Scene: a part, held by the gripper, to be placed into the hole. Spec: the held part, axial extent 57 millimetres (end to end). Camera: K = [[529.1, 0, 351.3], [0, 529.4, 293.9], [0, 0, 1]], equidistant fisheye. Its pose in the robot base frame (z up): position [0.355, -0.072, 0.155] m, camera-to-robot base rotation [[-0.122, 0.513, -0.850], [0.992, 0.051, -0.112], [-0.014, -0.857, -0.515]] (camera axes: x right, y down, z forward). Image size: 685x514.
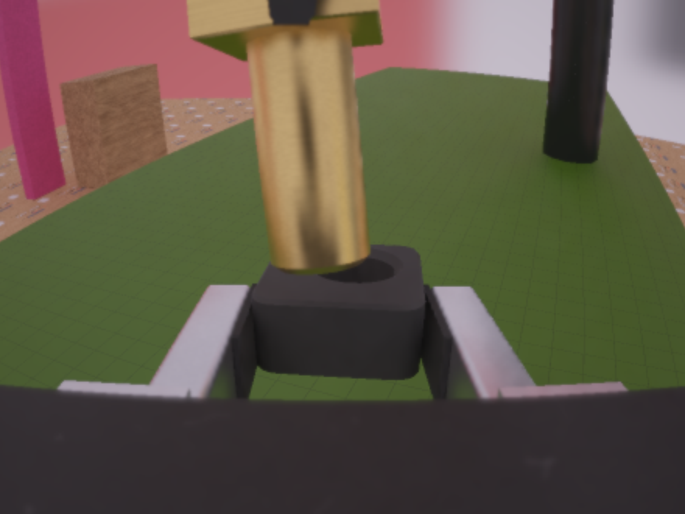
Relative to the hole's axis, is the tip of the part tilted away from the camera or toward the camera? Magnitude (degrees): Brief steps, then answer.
If it were straight, the part would be seen about 68° from end-on
It's seen about 77° from end-on
Its rear end leans 77 - 68 = 9° away from the camera, so its tip points toward the camera
=> 9° toward
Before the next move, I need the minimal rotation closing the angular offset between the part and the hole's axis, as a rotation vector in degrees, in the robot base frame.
[-7, 8, -1]
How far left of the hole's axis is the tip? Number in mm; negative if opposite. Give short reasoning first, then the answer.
Tip at x=321, y=263, hole at x=356, y=263
Gap along the axis ≈ 11.3 mm
Pushed straight in, it lands at x=321, y=313
Its miss has a component of 33.6 px left
Scale that way ≈ 4.31 px/mm
Offset = 33.6 / 4.31 = 7.8 mm
=> 7.8
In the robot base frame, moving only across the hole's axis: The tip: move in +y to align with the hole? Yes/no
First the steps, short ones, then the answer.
Move right ≈ 7.8 mm, along [-0.14, 0.99, -0.03]
Move away from the camera ≈ 27.8 mm, along [-0.99, -0.14, -0.10]
y: 7.8 × 0.99 + 27.8 × -0.14 = 3.8 mm
=> Yes
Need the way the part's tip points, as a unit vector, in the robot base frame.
[0.23, 0.11, -0.97]
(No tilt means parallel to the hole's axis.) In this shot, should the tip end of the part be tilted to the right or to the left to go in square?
It should be tilted to the left.
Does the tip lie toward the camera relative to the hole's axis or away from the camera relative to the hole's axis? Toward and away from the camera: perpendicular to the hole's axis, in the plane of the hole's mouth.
Toward
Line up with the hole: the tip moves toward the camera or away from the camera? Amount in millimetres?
27.8 mm away
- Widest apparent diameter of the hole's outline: 79 px
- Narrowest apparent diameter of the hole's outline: 30 px
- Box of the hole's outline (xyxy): [316, 249, 395, 279]
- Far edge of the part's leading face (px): x=323, y=254
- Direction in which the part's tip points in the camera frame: [0.09, 0.95, 0.29]
